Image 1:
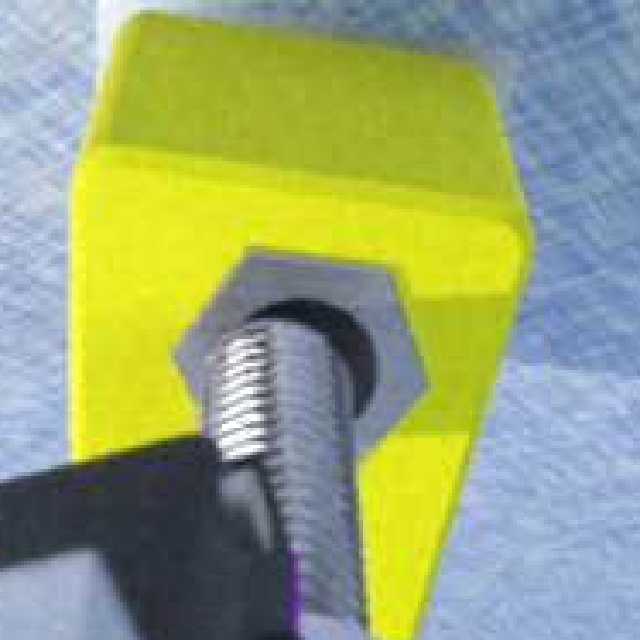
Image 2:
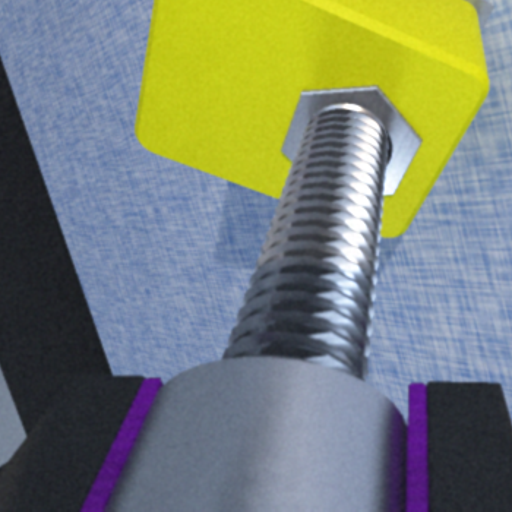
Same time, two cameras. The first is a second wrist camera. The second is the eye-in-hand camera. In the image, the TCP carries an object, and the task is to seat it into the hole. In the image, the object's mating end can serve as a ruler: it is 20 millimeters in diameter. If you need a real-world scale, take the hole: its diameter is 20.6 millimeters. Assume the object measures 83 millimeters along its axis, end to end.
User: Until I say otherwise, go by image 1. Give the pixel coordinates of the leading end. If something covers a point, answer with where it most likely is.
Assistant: (275, 388)

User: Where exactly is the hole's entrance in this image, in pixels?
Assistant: (300, 373)

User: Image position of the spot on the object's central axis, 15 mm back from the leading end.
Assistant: (274, 449)

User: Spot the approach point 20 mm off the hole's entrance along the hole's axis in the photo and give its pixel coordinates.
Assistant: (300, 462)

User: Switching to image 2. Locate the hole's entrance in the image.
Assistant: (350, 147)

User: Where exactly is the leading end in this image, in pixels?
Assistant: (346, 138)

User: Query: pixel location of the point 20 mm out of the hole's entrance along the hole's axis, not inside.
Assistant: (334, 199)

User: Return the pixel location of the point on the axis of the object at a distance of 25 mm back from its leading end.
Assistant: (331, 209)

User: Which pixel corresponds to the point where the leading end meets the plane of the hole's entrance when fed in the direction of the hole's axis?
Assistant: (347, 134)

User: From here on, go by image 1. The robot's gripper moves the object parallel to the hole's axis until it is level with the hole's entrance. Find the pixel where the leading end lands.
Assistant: (275, 381)

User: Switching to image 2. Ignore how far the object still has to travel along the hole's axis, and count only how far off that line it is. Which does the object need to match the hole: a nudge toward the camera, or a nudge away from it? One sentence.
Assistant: It needs a nudge away from the camera.

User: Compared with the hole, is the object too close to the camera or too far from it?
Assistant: Too close

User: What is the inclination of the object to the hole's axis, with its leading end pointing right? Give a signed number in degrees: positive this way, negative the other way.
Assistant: -3

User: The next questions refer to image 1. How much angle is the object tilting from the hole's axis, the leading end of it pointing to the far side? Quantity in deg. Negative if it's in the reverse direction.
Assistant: 3
